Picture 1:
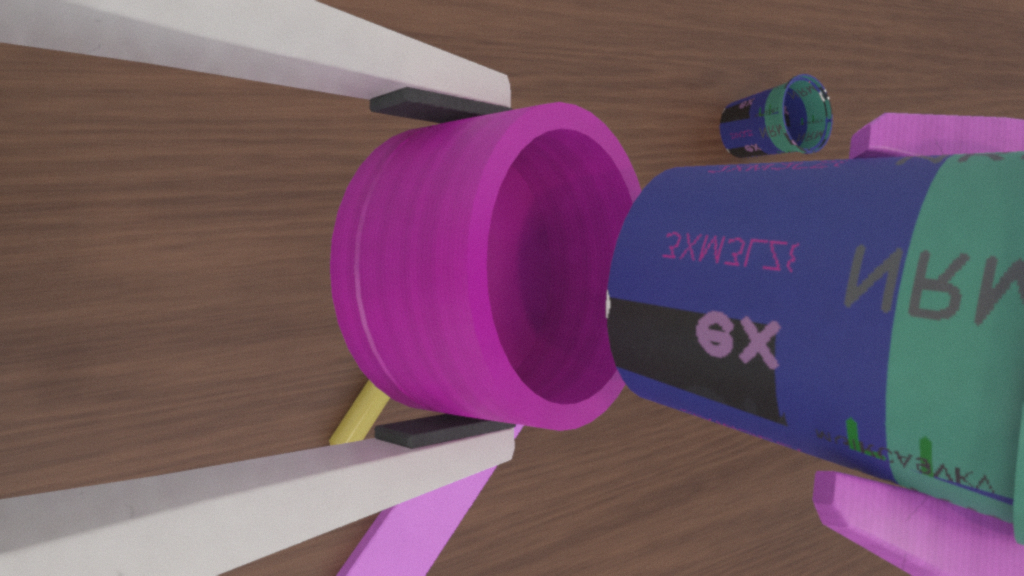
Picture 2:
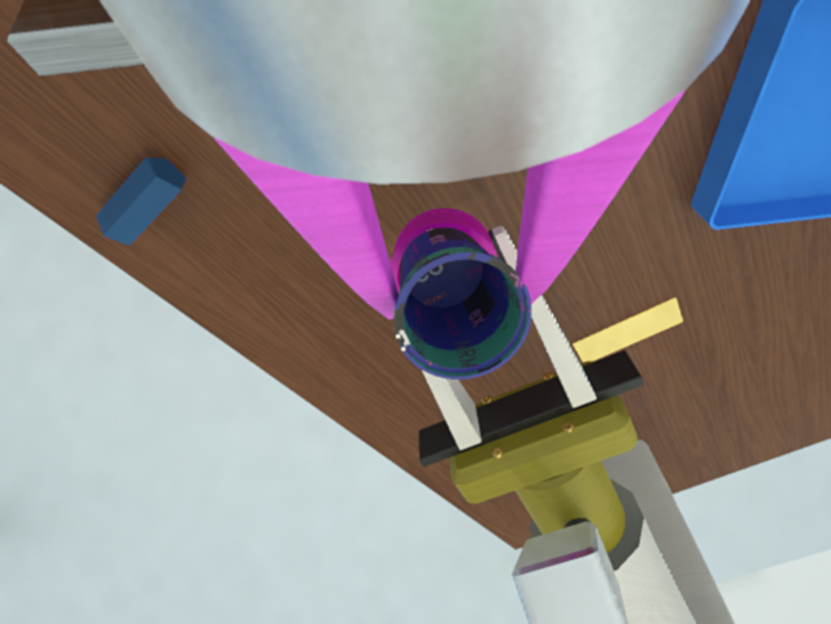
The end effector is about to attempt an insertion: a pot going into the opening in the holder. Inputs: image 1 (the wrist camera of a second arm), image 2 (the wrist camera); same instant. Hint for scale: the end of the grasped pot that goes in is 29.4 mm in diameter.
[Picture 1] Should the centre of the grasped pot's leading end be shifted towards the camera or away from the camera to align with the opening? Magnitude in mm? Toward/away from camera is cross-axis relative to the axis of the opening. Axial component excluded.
towards, 7 mm

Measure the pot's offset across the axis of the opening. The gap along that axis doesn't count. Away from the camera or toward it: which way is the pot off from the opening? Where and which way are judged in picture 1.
away

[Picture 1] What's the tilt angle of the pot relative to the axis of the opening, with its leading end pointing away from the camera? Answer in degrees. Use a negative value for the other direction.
+3

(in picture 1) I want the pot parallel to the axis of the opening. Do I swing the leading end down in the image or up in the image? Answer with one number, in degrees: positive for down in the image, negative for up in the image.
+7

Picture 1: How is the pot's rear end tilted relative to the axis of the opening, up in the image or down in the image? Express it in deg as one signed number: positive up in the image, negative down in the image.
-7
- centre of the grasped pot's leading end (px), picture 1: (673, 285)
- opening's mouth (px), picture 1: (575, 267)
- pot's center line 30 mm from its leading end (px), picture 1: (941, 323)
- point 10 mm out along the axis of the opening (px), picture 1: (645, 265)
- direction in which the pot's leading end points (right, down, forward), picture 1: [-0.75, -0.13, 0.65]
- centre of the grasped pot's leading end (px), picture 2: (442, 269)
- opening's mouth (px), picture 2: (444, 278)
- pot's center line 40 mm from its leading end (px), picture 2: (462, 317)
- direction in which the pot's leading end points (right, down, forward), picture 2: [-0.11, -0.41, 0.91]
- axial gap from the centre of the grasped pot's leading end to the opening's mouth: 10 mm
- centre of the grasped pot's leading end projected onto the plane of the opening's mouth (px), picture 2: (442, 259)
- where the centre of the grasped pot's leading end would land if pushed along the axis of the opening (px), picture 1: (603, 285)

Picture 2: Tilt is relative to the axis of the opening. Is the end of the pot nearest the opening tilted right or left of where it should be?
left

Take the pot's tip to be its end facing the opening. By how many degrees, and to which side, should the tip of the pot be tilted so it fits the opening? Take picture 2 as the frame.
8° to the right

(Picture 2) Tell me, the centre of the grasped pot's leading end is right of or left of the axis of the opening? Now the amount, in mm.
left, 1 mm

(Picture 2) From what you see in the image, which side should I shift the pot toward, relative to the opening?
The right
